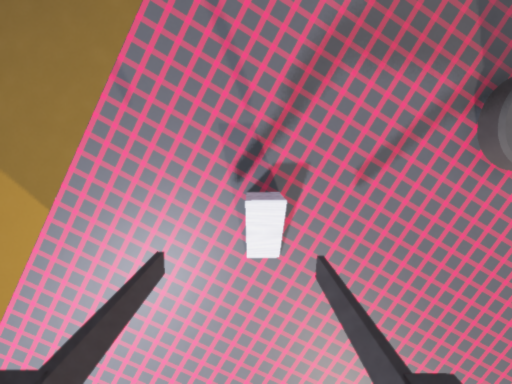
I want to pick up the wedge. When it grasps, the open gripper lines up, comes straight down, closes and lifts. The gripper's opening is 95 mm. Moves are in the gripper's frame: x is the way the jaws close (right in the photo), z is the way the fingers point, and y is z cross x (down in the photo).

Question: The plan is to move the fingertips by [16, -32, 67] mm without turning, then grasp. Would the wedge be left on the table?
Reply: No.
